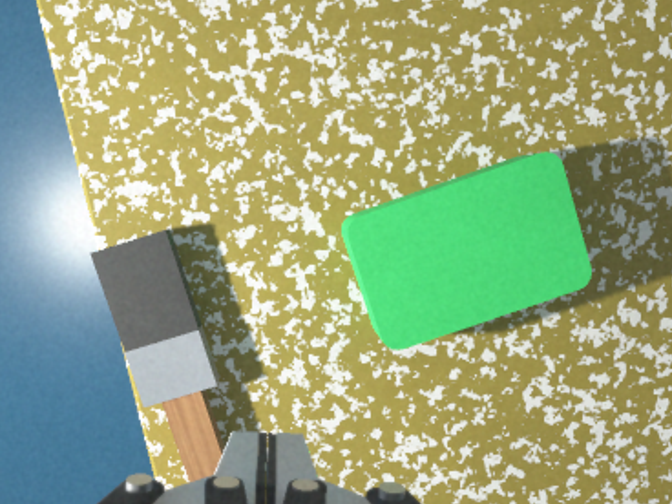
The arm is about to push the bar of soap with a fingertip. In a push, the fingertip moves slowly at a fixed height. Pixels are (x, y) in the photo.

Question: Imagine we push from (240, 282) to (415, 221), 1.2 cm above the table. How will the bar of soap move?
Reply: It slides, and turns clockwise by about 25° (seen from above).

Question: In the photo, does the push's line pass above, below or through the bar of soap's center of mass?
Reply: Above it

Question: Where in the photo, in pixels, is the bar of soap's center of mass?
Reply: (461, 250)
